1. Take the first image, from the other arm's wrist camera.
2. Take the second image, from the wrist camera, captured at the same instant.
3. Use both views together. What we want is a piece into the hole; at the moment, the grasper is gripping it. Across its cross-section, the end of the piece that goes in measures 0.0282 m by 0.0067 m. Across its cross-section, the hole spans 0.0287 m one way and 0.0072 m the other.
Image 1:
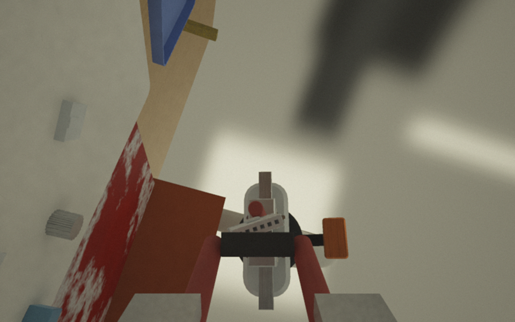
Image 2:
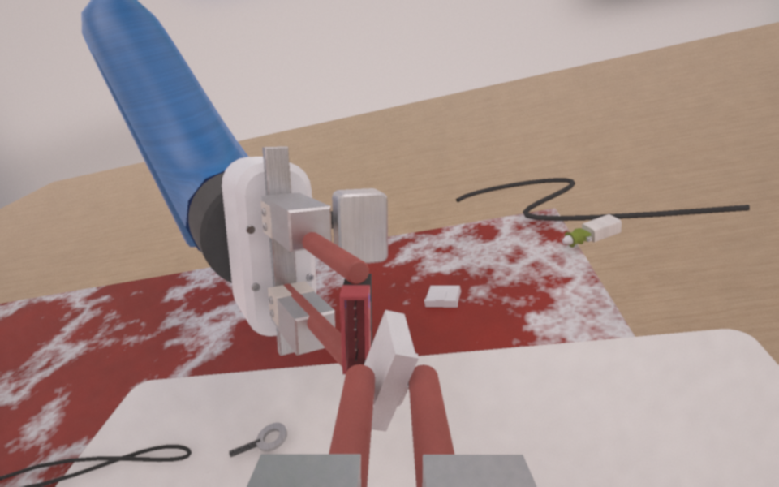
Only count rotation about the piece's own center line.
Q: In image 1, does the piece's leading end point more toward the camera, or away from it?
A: Toward

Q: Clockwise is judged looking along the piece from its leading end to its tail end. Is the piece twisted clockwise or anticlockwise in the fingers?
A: Anticlockwise

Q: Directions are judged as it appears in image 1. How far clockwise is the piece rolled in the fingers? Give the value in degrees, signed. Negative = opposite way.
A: -19

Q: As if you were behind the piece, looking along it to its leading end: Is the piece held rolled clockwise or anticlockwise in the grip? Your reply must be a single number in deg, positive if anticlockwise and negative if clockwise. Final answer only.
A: -19
